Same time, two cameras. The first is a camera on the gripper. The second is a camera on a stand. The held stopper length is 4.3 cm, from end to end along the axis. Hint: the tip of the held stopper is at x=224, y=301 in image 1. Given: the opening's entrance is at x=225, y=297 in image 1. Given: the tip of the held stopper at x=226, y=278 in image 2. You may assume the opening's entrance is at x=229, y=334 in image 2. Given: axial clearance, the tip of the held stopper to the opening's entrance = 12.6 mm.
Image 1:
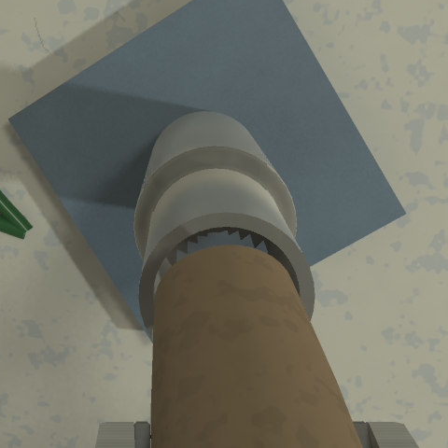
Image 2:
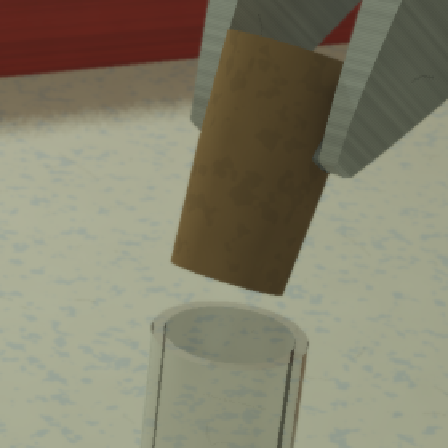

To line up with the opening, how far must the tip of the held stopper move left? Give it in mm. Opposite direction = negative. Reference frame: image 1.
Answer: -0.4
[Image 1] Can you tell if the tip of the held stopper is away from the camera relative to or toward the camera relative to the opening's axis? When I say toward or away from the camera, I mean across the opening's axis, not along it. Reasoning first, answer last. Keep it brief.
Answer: Image 1: tip at x=224, y=301, opening at x=225, y=297
Image 2: tip at x=226, y=278, opening at x=229, y=334
Let g be the gap along the axis, d the offset away from image 1's camera, and s the offset to the right in image 1
s ≈ -0.4 mm
In image 1 it looks 0.6 mm out along the axis: 0.33 g + 0.94 d = 0.6
In image 2 it looks 10.0 mm out along the axis: 0.91 g + 0.35 d + 0.23 s = 10.0
Solving: g = 12.5 mm, d = -3.8 mm
Final answer: Toward
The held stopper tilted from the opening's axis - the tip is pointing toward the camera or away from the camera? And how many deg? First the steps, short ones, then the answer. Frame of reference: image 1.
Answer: If it were straight, the held stopper would be seen about 20° from end-on
It's seen about 41° from end-on
Its tail end leans 41 - 20 = 21° away from the camera, so its tip points toward the camera
Final answer: Toward, 21°
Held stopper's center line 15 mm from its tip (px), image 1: x=237, y=373
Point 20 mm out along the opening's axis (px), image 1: x=233, y=343
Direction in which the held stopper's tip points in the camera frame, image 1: [0.00, -0.53, 0.85]
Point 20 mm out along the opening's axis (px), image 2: x=241, y=235
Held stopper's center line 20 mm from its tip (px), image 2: x=258, y=172
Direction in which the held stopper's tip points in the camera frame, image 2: [-0.29, 0.95, 0.11]
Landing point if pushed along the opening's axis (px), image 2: x=219, y=340
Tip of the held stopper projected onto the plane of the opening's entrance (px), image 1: x=220, y=276
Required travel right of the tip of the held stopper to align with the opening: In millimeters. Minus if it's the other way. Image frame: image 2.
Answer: 1.8
